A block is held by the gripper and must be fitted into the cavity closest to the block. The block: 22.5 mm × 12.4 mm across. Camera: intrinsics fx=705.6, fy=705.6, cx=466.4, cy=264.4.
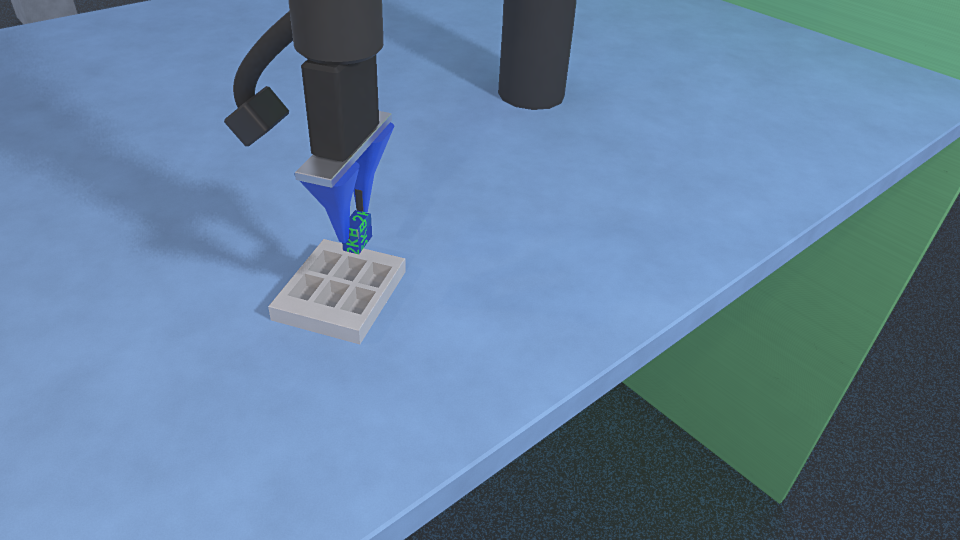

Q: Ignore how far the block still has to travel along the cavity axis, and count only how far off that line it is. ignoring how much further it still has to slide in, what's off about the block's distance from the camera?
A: it's too far
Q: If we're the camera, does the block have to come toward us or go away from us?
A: toward us
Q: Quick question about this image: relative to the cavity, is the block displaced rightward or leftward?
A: It's displaced rightward.
